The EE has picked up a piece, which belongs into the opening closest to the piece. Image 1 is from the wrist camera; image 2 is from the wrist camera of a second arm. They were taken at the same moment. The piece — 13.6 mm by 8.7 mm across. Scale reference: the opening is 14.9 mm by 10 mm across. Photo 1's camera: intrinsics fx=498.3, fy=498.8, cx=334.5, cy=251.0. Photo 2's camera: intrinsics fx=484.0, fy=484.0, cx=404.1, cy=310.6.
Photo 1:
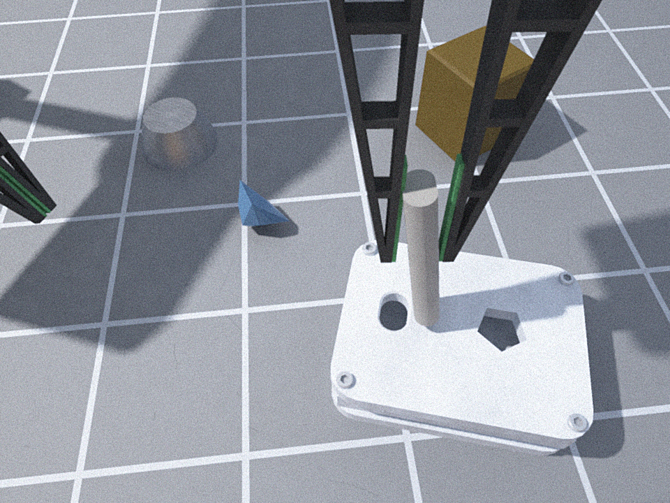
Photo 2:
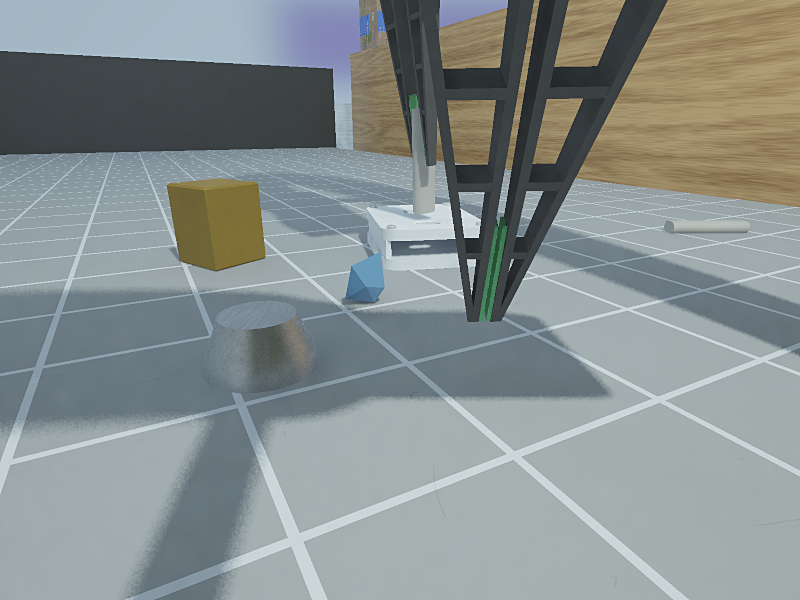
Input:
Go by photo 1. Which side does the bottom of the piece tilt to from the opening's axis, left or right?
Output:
Right
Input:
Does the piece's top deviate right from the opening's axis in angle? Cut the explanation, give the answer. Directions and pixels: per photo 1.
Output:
No
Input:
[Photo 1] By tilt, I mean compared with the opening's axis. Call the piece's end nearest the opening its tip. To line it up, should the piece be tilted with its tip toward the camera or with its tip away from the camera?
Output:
Tilt it 2° with its tip away from the camera.
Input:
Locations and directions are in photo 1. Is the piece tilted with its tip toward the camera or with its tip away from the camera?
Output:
It's tilted 2° with its tip toward the camera.
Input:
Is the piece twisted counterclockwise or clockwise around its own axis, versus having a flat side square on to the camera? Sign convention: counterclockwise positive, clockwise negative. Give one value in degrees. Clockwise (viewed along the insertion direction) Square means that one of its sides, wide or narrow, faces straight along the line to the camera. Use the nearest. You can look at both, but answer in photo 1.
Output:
4
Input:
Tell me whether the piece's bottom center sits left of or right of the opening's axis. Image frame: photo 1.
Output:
Right
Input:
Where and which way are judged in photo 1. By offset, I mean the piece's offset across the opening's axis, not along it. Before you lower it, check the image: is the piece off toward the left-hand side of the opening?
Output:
No
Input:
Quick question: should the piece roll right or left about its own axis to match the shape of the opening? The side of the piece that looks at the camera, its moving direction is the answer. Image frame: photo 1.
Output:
Left
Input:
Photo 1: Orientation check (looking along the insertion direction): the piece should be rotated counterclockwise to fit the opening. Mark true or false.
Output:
False
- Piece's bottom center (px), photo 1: [425, 308]
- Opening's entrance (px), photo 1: [394, 310]
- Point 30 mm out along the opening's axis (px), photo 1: [402, 265]
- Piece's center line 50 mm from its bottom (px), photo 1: [420, 208]
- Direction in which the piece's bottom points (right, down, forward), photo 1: [0.17, 0.62, 0.76]
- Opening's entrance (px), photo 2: [427, 222]
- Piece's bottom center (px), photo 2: [423, 211]
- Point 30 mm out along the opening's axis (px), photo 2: [428, 169]
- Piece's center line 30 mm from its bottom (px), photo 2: [423, 160]
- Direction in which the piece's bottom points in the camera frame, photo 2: [0.02, 0.85, 0.52]
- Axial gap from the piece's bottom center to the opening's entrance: 5.0 mm
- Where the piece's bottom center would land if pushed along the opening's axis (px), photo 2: [423, 219]
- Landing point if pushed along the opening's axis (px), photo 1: [424, 315]
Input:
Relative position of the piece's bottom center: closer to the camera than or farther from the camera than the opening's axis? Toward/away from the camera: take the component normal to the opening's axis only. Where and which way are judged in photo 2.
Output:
Farther
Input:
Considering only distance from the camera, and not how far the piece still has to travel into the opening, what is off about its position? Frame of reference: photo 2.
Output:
It is too far from the camera
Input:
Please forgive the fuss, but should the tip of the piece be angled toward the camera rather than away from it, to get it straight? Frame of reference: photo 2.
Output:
Yes
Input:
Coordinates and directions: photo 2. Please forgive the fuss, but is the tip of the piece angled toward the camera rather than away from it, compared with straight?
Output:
No
